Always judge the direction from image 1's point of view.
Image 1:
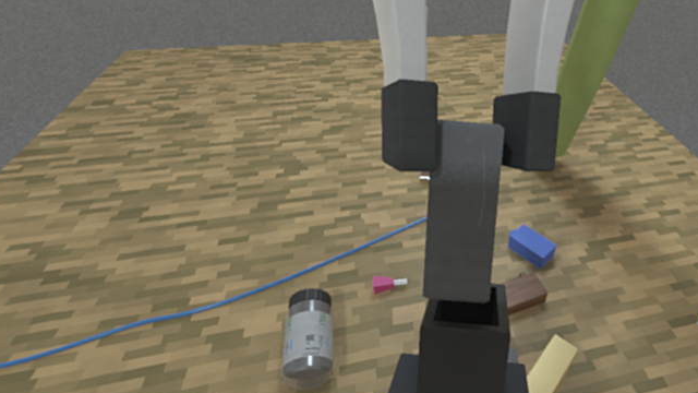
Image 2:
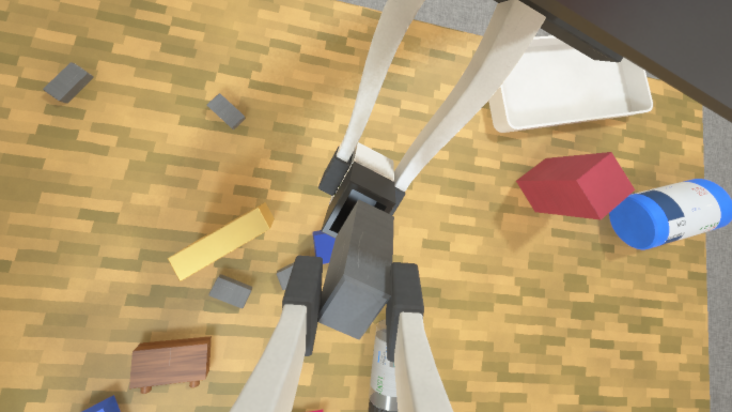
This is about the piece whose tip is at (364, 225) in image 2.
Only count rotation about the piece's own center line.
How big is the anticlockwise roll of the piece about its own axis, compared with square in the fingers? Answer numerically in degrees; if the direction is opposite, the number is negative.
-23
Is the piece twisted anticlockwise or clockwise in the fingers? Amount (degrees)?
Clockwise, 23 degrees
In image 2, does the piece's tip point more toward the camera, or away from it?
Away
